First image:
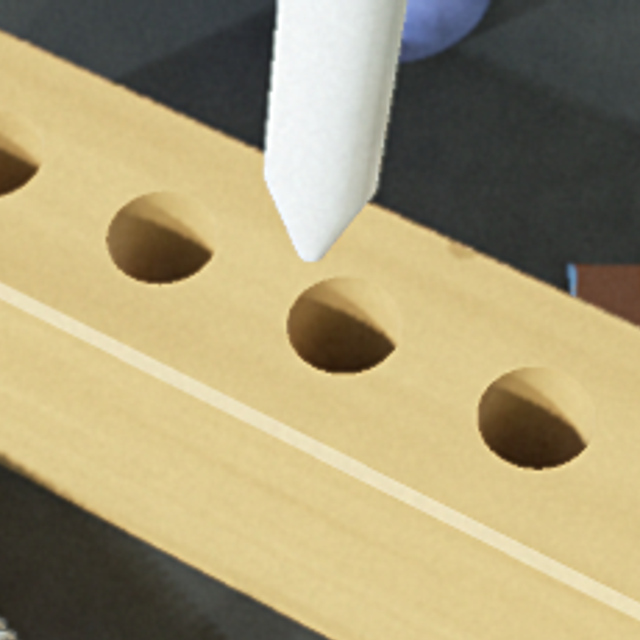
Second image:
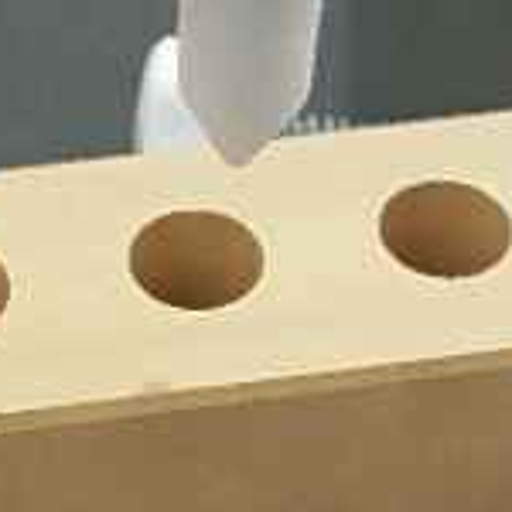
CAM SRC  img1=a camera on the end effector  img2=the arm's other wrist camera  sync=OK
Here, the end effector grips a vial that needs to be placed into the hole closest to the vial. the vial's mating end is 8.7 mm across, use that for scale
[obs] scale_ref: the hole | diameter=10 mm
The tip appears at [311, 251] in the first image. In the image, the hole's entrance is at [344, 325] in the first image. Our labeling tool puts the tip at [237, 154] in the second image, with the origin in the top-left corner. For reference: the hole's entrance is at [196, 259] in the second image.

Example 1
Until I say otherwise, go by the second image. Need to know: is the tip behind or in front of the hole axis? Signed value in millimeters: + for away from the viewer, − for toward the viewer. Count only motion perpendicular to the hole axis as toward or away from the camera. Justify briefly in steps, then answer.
The second image: tip at [237, 154], hole at [196, 259]
The first image: tip at [311, 251], hole at [344, 325]
Let g be the gap along the axis, d the offset away from the second image's camera, and s the offset to the right in the second image
s ≈ 2.5 mm
In the second image it looks 7.0 mm out along the axis: 0.71 g + 0.7 d - 0.01 s = 7.0
In the first image it looks 5.8 mm out along the axis: 0.57 g - 0.59 d + 0.57 s = 5.8
Solving: g = 8.8 mm, d = 1.1 mm
Answer: 1.1
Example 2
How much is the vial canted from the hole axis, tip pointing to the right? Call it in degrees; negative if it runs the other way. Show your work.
Tip at [237, 154]
10 mm back along its center line: [245, 55]
If it were straight, that would be at [243, 31]
The difference has a component of 2.3 px to the right
At about 15.54 px/mm, that's 2.3 / 15.54 = 0.1 mm
Its back end leans asin(0.1 / 10) = 1° that way, so its tip points to the left
Answer: -1
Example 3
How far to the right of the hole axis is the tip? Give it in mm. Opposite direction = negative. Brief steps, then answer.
Tip at [237, 154], hole at [196, 259]
Gap along the axis ≈ 8.7 mm
Pushed straight in, it lands at [231, 249]
Its miss has a component of 35.2 px to the right
Scale that way ≈ 13.79 px/mm
Offset = 35.2 / 13.79 = 2.6 mm
Answer: 2.6
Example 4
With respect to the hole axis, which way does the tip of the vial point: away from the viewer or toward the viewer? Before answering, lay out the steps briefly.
If it were straight, the vial would be seen about 48° from end-on
It's seen about 37° from end-on
Its back end leans 48 - 37 = 11° toward the viewer, so its tip points away from the viewer
Answer: Away
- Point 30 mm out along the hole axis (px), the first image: [339, 68]
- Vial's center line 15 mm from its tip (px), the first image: [331, 99]
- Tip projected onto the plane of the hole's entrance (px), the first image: [314, 316]
